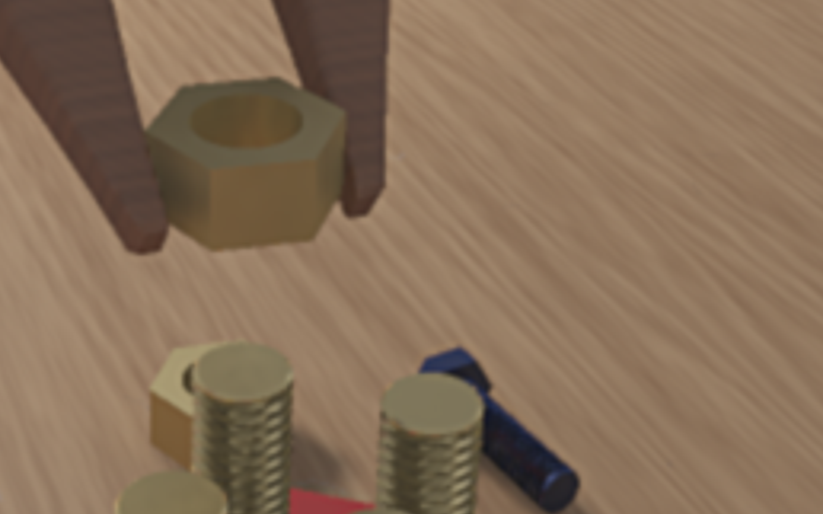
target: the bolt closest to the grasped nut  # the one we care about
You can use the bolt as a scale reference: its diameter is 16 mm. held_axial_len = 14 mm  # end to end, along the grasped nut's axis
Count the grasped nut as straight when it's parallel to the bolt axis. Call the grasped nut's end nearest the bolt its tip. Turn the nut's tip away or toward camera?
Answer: toward

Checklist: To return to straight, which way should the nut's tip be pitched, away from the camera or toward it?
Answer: The tip should be pitched 2° toward the camera.
